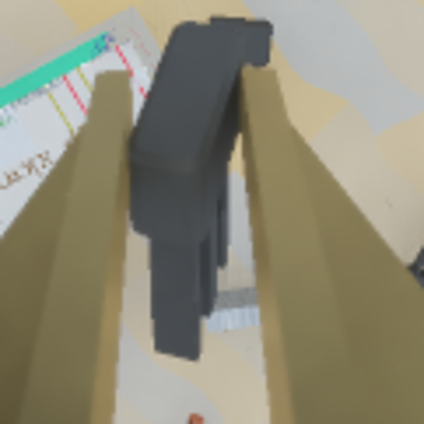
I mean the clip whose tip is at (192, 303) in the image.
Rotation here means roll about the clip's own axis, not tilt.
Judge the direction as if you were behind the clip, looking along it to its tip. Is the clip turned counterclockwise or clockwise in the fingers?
clockwise

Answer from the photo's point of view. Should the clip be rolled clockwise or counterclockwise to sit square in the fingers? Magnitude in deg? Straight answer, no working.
16 degrees counterclockwise

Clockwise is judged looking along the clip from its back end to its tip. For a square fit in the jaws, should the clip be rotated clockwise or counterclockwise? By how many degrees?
16 degrees counterclockwise
